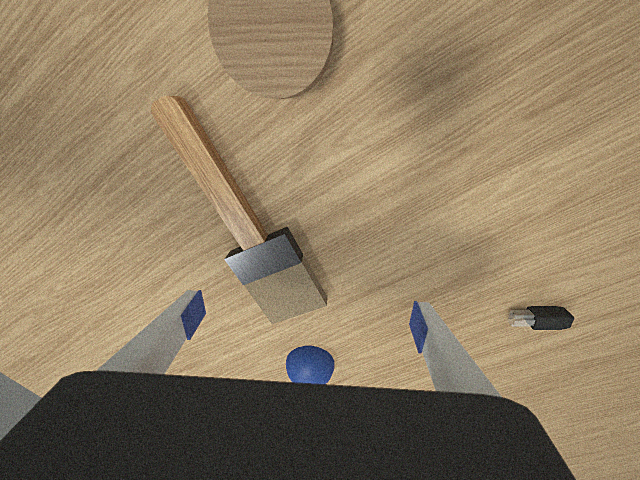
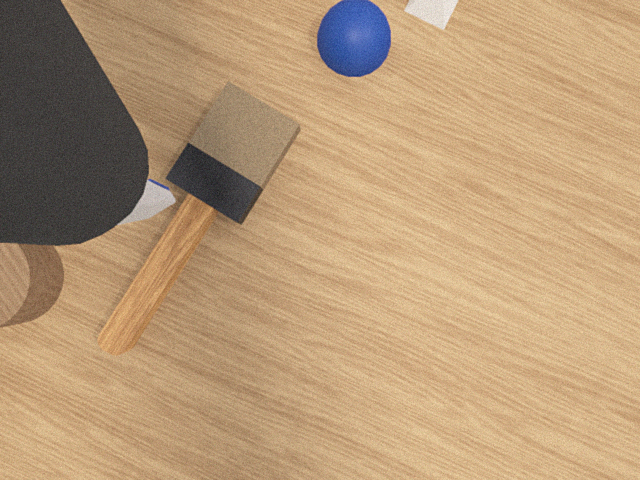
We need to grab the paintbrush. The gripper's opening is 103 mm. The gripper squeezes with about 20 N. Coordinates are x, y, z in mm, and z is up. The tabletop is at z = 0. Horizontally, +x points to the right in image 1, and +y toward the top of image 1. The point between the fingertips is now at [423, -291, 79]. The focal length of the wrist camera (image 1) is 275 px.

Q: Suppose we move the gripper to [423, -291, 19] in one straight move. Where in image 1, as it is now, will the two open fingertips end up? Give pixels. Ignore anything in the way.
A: [240, 244] and [389, 251]

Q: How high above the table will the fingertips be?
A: 19 mm

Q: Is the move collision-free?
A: Yes

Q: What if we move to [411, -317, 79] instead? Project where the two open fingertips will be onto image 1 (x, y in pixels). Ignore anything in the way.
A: [192, 339] and [381, 350]

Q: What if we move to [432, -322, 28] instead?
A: [255, 290] and [400, 297]
